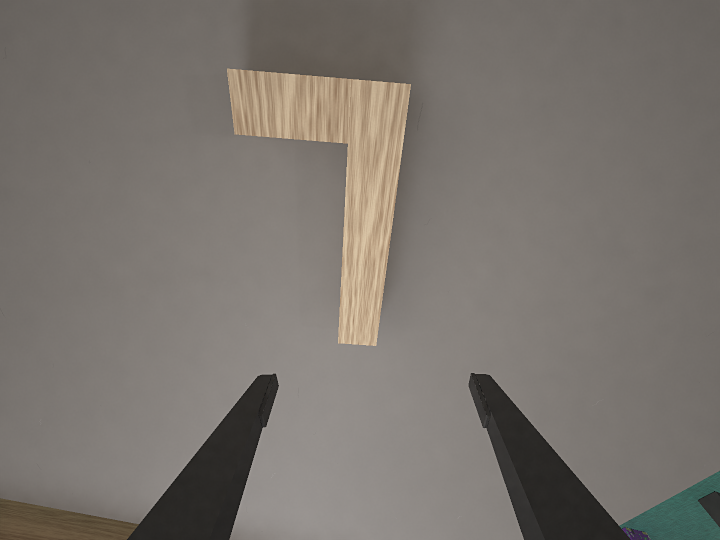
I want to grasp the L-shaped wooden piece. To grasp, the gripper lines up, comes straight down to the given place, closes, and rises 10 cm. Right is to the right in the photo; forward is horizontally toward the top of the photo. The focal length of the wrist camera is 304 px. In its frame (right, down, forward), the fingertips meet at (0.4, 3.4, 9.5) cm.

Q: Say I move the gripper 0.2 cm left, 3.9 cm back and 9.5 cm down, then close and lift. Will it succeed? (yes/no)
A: yes

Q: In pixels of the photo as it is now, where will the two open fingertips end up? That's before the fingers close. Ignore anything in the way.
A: (319, 304) and (412, 303)

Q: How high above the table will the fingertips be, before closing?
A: 0.4 cm

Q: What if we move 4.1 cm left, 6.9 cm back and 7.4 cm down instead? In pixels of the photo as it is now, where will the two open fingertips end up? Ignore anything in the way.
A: (257, 360) and (350, 360)

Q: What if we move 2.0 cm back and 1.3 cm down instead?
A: (293, 389) and (450, 389)

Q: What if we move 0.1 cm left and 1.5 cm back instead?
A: (281, 410) and (458, 410)

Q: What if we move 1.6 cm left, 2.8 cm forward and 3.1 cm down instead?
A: (245, 255) and (412, 252)

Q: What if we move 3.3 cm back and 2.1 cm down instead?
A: (300, 392) and (441, 392)

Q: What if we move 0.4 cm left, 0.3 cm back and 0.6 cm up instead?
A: (261, 402) and (461, 402)

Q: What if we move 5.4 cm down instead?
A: (307, 288) and (435, 286)
